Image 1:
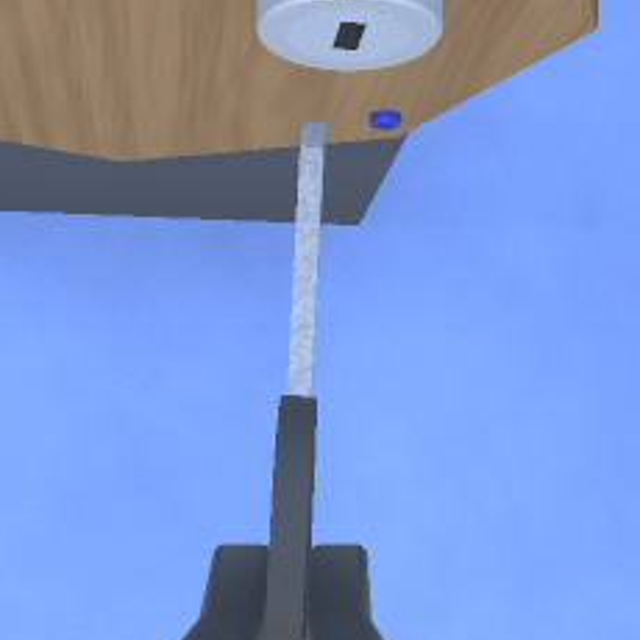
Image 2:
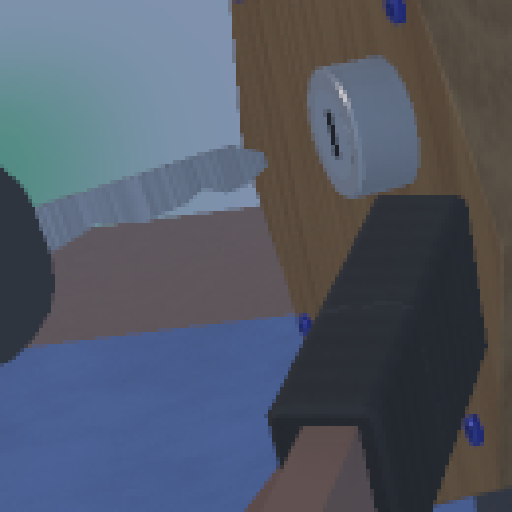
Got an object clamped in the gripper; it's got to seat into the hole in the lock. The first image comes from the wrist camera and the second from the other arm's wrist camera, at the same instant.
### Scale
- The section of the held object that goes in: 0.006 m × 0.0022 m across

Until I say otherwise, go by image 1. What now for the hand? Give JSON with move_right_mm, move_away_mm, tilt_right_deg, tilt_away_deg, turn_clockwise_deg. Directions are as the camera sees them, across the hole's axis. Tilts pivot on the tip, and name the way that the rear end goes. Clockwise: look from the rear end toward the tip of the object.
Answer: {"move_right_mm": 3.3, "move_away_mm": -1.1, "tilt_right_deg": 3, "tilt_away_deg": -4, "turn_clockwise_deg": 7}
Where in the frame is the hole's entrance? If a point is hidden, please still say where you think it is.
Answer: [349, 36]
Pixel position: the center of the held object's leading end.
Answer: [313, 124]
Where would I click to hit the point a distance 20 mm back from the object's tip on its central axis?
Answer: [303, 332]
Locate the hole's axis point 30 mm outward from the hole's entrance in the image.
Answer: [348, 344]
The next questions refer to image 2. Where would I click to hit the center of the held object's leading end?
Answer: [263, 159]
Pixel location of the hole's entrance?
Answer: [332, 134]
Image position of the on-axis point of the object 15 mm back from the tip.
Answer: [141, 199]
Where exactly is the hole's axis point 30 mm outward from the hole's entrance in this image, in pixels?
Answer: [83, 196]
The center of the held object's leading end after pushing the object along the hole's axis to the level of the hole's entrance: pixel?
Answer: [326, 143]
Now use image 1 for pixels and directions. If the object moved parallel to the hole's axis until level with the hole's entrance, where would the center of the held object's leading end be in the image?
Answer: [314, 40]
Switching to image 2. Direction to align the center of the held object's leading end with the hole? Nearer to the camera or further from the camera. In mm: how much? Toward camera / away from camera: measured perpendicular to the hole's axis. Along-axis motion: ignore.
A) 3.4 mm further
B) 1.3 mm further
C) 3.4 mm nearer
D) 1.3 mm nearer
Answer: C
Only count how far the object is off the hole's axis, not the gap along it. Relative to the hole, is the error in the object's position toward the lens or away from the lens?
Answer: Away from the lens
